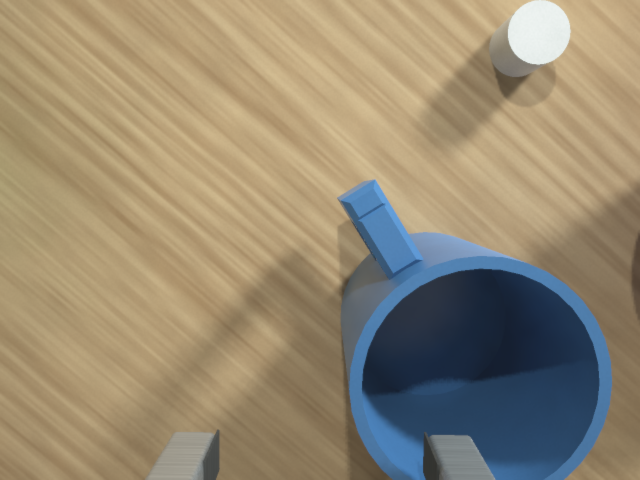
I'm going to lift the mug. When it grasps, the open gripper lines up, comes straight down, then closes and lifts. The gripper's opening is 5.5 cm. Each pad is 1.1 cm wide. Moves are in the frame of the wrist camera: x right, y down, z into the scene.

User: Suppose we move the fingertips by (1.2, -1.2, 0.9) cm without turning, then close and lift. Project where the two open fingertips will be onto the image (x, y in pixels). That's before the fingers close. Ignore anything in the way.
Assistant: (267, 394) and (459, 396)

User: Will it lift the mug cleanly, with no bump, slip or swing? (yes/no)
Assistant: yes
